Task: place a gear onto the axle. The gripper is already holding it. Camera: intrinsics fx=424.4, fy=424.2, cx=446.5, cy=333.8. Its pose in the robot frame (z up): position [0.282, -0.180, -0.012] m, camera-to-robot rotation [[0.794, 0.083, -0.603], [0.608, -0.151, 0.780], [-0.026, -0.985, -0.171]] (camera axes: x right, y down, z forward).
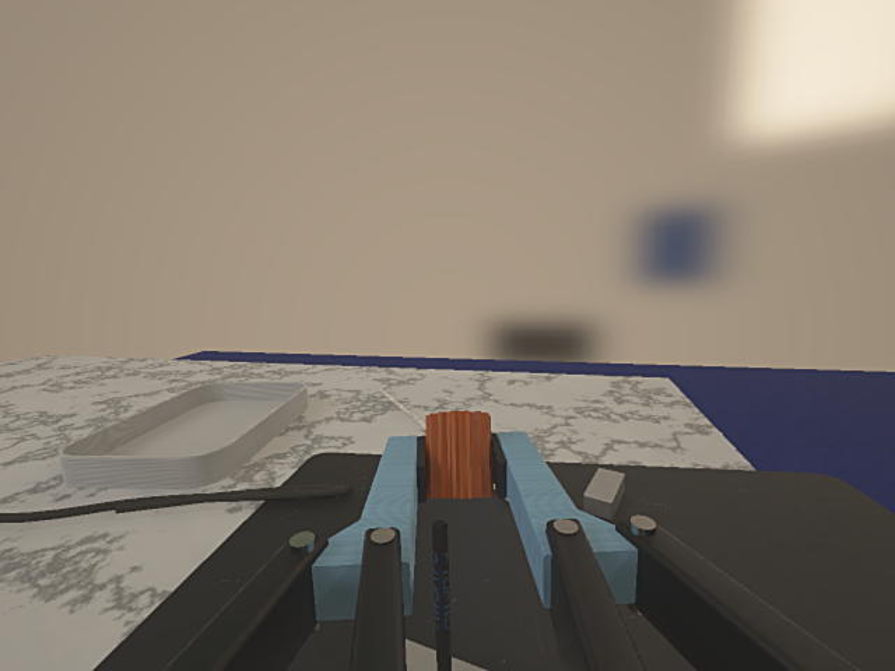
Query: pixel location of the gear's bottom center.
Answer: x=459, y=497

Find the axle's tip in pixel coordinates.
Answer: x=439, y=523

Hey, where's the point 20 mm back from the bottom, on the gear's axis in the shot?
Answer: x=458, y=428

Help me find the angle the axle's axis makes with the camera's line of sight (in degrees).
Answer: 56°

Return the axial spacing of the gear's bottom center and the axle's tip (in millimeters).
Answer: 14.4 mm

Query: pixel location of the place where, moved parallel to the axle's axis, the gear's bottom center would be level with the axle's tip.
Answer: x=460, y=541

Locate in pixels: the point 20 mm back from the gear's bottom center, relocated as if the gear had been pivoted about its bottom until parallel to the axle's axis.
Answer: x=458, y=433

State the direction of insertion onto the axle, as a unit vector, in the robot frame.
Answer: [0.00, 0.00, -1.00]

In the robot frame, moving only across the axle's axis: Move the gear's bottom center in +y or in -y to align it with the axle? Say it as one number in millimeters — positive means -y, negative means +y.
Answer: -3.4

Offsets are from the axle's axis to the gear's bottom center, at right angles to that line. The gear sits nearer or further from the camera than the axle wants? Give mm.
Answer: Nearer, 9.4 mm.

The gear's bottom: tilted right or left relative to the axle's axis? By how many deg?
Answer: left, 1°

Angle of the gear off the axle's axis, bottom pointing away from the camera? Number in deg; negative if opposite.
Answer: -29

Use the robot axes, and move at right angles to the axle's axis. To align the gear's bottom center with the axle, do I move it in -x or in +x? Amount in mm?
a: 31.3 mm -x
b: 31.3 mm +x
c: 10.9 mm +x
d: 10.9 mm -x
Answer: d

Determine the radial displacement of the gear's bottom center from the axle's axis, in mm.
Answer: 11.4 mm

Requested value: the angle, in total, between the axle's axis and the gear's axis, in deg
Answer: 29°
